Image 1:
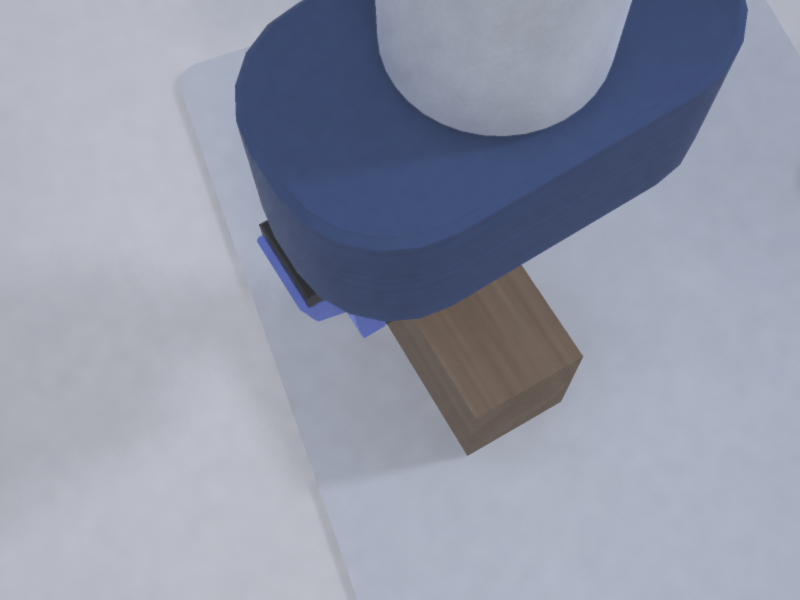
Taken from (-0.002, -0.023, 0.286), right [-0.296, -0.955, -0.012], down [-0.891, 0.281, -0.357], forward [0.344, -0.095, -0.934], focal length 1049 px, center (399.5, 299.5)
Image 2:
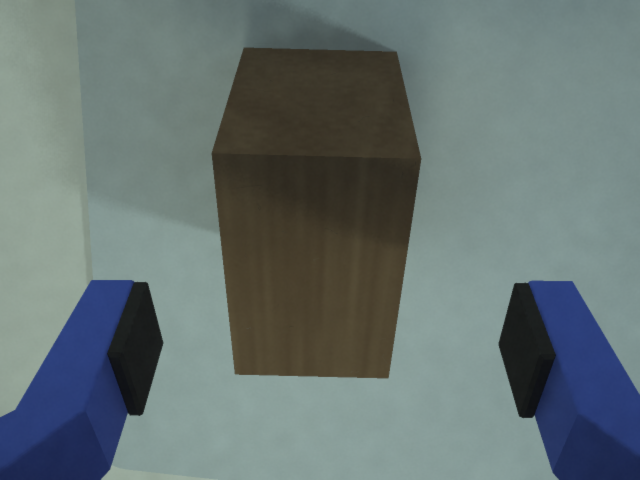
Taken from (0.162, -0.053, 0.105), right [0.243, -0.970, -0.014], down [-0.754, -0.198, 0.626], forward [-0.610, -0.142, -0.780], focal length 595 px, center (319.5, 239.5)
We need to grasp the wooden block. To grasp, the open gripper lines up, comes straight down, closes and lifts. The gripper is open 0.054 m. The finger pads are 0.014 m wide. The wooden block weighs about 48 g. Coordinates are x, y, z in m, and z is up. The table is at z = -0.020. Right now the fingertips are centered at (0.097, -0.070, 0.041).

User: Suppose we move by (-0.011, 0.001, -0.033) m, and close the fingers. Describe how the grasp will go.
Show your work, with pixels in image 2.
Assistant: Open fingertips: (186, 232) and (444, 232)
Their height above the table: 0.027 m
Way in: clear.
The fingers overlap it by 0.017 m from their tips.
Width at the pads: 0.032 m
Once gripped, the pads press on it head-on.
Weight: about 48 g
Center of mass: (316, 212), 0.001 m horizontally from the middle of where it's gripped
The pads can hold that.
Answer: It's held firmly, and lifts cleanly.

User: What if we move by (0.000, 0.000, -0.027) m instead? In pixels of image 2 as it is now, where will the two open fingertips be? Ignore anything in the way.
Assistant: (188, 211) and (472, 211)

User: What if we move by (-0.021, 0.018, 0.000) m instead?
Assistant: (41, 375) and (354, 376)
